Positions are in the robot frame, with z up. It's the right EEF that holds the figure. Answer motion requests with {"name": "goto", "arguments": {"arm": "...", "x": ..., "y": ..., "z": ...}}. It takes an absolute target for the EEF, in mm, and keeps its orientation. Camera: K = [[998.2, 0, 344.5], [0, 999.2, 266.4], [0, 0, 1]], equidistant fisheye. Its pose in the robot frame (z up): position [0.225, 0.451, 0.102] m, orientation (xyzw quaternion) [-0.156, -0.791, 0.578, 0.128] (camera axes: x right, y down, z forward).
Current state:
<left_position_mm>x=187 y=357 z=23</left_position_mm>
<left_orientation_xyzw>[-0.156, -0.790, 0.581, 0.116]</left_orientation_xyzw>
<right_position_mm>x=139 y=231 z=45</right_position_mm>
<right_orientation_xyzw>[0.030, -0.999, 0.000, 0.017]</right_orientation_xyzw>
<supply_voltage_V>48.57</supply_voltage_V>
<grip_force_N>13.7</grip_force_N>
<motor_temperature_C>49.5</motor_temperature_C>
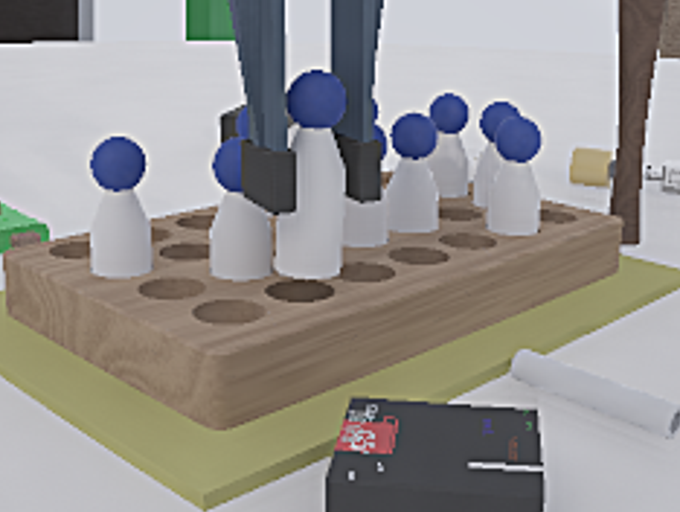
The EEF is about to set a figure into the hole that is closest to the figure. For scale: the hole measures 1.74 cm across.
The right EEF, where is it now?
x=139 y=231 z=45
